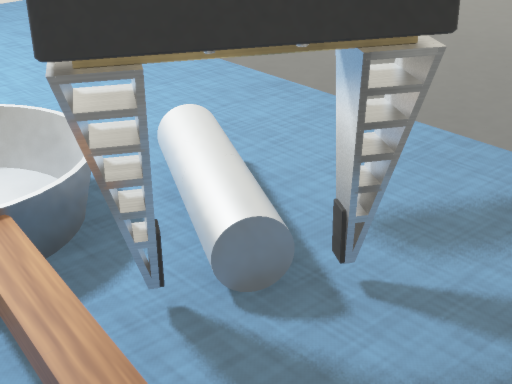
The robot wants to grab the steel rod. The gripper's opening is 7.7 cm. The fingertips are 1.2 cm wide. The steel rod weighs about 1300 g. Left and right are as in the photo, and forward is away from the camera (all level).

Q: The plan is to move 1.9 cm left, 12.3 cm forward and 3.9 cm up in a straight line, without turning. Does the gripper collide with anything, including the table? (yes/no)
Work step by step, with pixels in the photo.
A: Path of the gripper's tip: (251, 268) to (218, 93)
Height above the table: 1.3 cm to 5.2 cm
Nothing is in the way.
Answer: no
